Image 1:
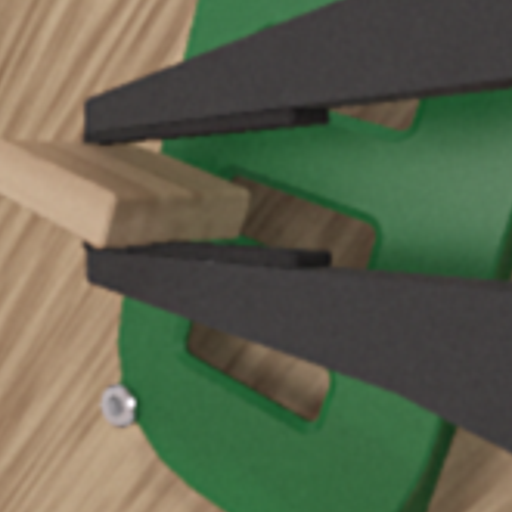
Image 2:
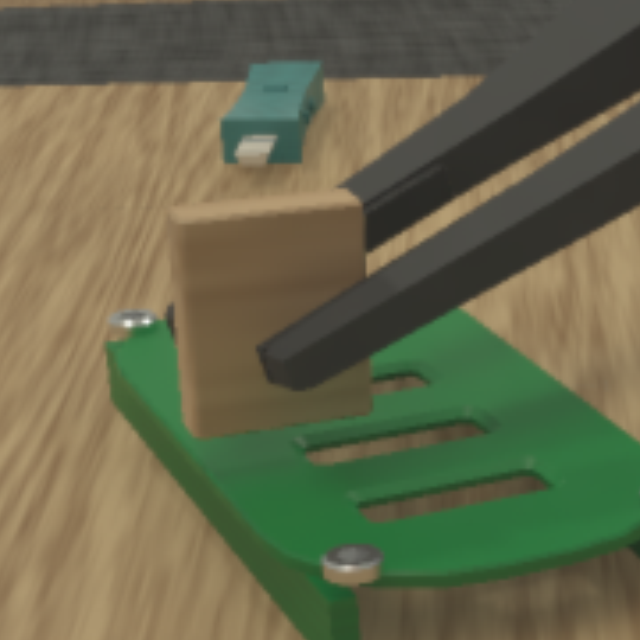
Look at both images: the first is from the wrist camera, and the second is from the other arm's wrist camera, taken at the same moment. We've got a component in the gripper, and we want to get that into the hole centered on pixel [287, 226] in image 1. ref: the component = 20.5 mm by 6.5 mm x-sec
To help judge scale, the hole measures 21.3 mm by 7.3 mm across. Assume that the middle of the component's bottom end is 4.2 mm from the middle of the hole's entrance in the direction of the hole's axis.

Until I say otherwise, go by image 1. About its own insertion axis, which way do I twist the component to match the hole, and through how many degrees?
Counterclockwise, through 1.9 degrees.
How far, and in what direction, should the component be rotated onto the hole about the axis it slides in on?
1.9 degrees counterclockwise
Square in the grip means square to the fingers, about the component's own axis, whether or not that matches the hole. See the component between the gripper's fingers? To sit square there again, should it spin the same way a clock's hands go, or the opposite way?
It should spin the opposite way to a clock's hands, by 20.6°.
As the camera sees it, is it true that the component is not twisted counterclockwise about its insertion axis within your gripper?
Yes
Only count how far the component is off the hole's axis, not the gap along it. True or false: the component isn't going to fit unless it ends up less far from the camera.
True
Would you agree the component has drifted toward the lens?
No
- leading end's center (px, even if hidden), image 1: [182, 188]
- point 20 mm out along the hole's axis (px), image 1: [182, 231]
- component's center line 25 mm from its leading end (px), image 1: [46, 190]
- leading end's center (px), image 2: [279, 419]
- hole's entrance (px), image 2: [396, 434]
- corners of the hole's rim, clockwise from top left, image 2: [297, 440], [470, 408], [493, 428], [318, 461]
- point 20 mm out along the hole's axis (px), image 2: [385, 270]
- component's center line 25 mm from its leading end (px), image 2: [265, 206]
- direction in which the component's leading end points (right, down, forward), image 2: [-0.03, 0.93, 0.37]
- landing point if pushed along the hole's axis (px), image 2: [282, 453]
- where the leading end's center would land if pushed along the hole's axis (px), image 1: [203, 187]
